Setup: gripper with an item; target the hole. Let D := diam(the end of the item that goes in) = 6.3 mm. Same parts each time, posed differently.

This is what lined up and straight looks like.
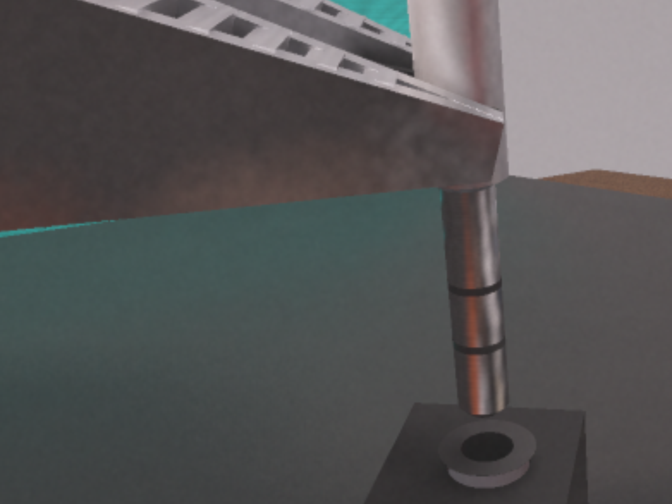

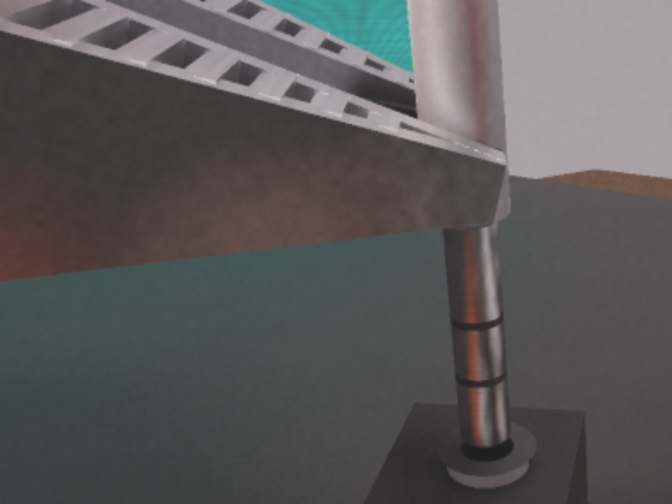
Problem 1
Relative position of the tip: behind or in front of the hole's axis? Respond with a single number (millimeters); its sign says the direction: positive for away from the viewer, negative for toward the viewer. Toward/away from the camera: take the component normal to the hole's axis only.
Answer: 0

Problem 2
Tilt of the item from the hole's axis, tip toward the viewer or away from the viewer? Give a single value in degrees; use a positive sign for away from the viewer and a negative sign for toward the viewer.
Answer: 0
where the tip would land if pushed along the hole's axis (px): (486, 447)

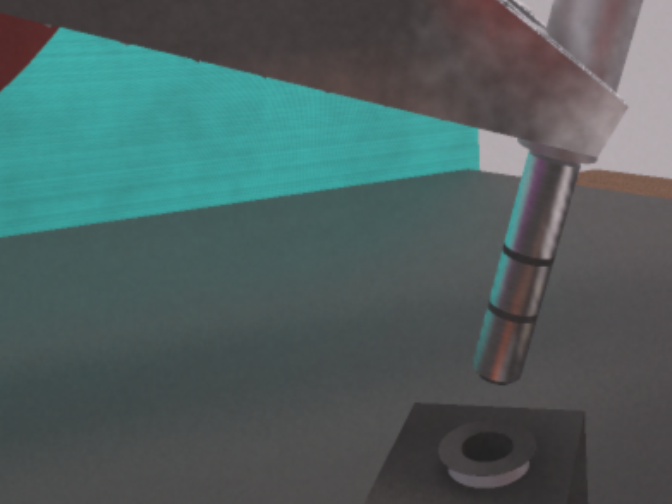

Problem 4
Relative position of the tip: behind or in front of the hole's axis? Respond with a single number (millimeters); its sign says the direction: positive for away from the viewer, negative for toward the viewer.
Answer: 3

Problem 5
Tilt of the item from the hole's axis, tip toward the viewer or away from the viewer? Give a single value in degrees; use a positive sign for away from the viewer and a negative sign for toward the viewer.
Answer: -2
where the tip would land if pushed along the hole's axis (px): (498, 432)

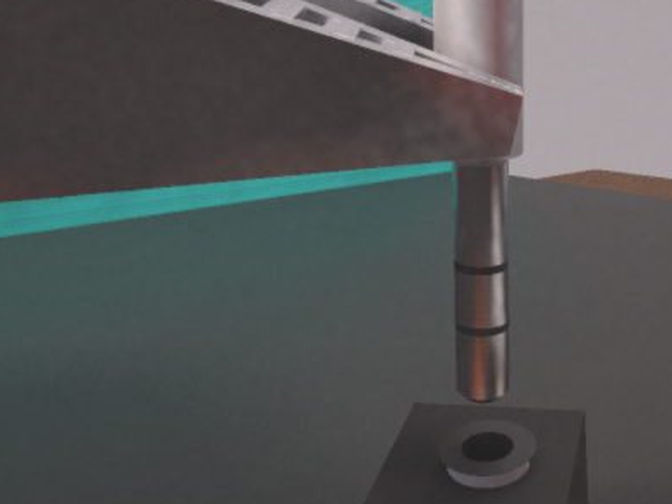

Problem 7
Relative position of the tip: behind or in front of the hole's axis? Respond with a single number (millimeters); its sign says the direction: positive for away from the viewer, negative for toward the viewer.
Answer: -2

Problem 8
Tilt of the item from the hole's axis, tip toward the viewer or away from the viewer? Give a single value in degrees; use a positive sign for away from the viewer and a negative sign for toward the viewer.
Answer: -2
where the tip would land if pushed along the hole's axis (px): (487, 455)
